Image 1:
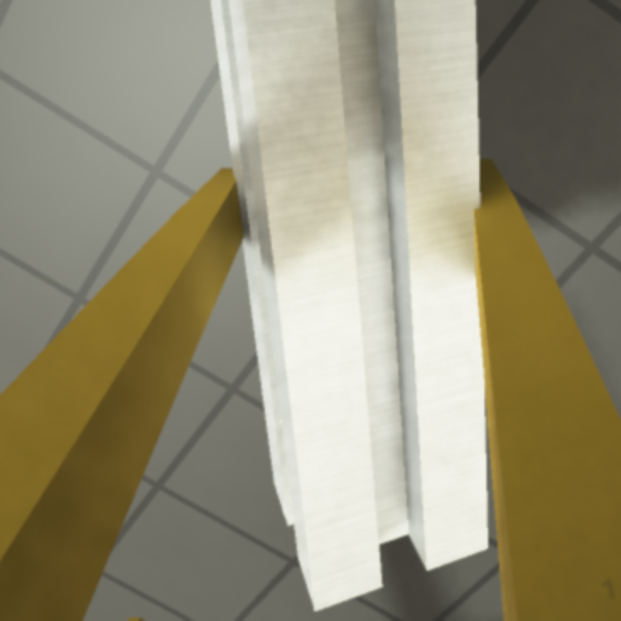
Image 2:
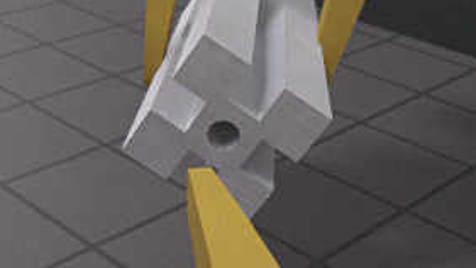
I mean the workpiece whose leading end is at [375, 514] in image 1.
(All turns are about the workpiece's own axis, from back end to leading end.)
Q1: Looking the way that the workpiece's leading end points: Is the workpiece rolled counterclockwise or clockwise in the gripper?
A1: counterclockwise

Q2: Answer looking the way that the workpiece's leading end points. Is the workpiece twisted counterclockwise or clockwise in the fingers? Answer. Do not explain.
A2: counterclockwise

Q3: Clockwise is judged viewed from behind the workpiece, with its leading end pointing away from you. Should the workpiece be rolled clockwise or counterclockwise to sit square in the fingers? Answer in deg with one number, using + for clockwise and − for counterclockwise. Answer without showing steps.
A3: 22

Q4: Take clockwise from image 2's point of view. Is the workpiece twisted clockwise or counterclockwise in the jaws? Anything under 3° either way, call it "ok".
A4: clockwise
